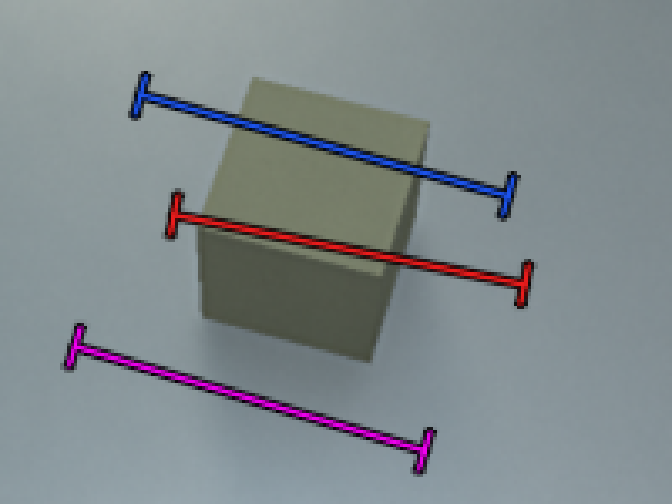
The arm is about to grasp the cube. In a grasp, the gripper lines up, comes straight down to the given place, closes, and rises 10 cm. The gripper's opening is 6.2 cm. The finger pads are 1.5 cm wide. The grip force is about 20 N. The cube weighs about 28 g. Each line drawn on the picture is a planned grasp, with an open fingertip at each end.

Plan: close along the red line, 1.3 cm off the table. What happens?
It's held firmly, and lifts cleanly.
